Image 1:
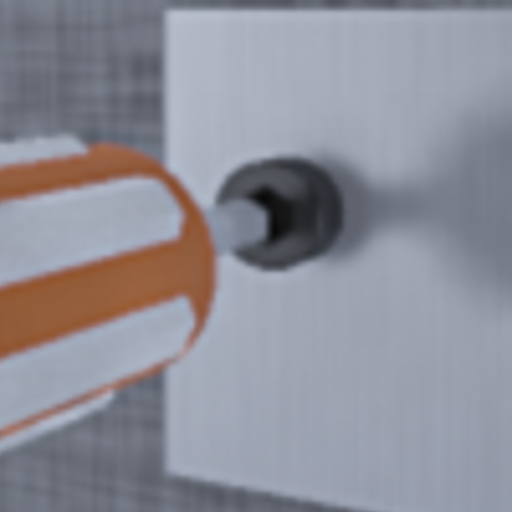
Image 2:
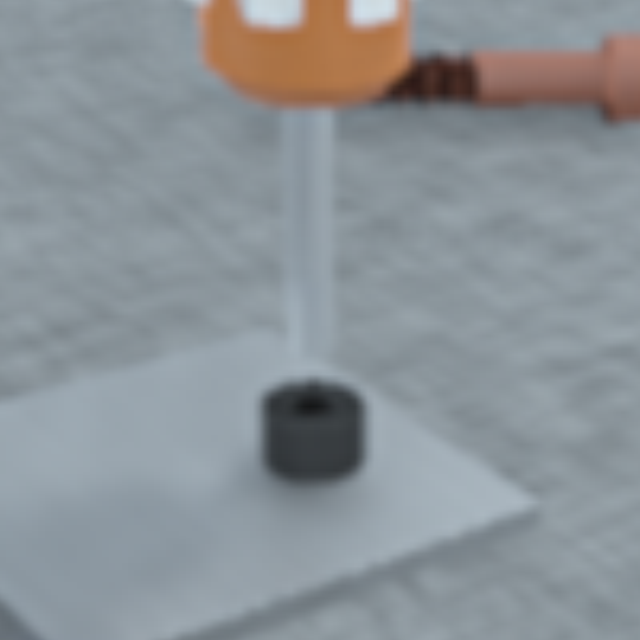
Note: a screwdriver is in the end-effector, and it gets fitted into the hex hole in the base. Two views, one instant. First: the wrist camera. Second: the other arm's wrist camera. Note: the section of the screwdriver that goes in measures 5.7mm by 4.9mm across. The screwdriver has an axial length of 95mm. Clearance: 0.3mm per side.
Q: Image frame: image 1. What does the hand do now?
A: It's lined up and straight, so slide it straight in.
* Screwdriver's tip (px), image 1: (245, 222)
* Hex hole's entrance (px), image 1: (266, 216)
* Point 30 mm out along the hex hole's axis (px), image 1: (158, 246)
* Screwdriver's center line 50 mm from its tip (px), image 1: (31, 281)
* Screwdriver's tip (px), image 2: (311, 351)
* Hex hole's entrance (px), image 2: (312, 401)
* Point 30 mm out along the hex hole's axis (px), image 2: (308, 163)
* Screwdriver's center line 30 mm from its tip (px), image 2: (306, 104)
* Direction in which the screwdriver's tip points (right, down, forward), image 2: [-0.04, 0.81, 0.58]
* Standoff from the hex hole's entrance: 6.8 mm
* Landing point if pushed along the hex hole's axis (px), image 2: (311, 402)
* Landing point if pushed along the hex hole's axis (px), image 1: (267, 216)
